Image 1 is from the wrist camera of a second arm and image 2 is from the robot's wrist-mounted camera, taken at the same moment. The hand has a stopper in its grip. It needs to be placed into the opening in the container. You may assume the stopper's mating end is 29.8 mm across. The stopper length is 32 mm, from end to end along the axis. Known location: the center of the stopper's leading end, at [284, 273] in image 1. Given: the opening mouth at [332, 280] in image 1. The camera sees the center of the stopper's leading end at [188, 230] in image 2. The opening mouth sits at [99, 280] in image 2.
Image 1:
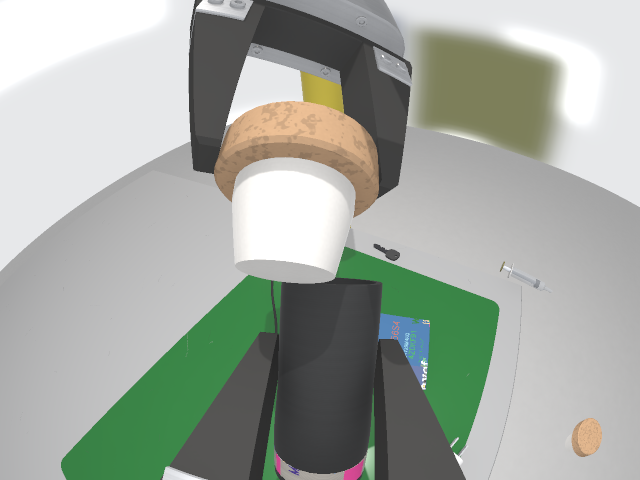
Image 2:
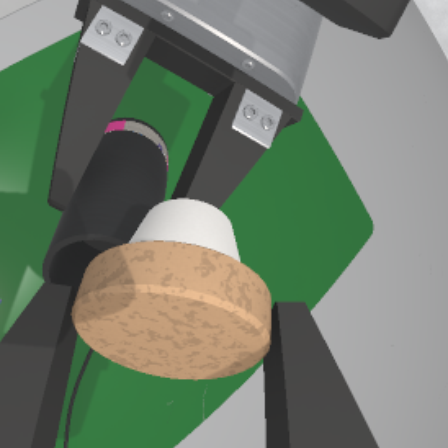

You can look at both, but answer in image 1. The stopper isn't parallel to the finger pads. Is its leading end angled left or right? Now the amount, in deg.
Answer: left, 5°
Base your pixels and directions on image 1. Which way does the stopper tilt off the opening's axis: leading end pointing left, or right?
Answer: left
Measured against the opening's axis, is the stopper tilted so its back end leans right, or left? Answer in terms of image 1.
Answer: right
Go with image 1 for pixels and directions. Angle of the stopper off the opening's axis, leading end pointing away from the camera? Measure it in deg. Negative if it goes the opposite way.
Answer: -15
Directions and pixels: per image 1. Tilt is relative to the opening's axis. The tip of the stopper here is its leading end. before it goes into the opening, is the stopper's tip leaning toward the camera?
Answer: yes
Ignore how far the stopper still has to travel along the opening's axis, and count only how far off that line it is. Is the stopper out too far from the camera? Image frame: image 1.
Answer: No
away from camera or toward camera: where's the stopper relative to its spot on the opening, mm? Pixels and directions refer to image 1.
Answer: toward camera, 30.1 mm
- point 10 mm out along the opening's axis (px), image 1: [333, 250]
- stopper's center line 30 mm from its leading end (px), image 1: [299, 162]
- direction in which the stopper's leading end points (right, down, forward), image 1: [-0.08, 0.94, -0.34]
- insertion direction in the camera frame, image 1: [-0.05, 1.00, -0.08]
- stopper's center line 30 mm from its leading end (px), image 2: [169, 335]
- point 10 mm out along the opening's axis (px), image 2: [93, 304]
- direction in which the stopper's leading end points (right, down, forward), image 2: [0.16, -0.58, 0.80]
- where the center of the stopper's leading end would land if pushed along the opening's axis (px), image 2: [188, 223]
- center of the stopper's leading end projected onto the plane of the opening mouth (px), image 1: [284, 287]
